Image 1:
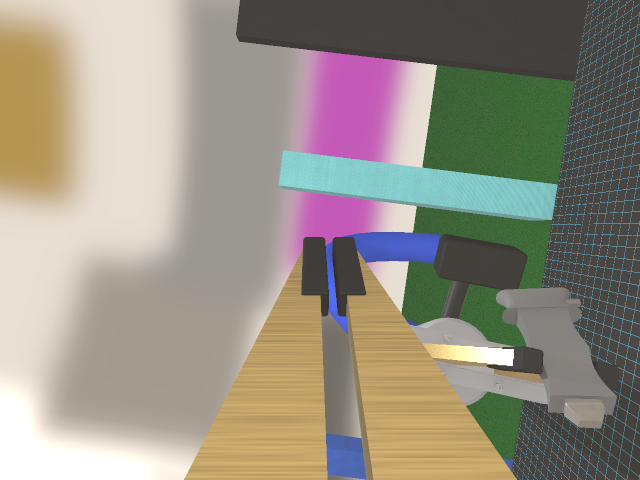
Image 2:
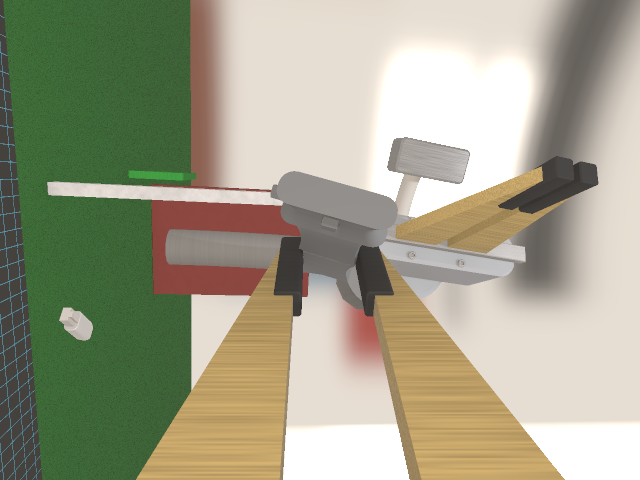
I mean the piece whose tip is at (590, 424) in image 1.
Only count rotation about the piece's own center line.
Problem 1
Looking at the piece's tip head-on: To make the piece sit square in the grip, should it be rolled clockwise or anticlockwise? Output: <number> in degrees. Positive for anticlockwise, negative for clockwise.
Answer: -17

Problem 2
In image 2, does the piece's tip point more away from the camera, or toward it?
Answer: Away
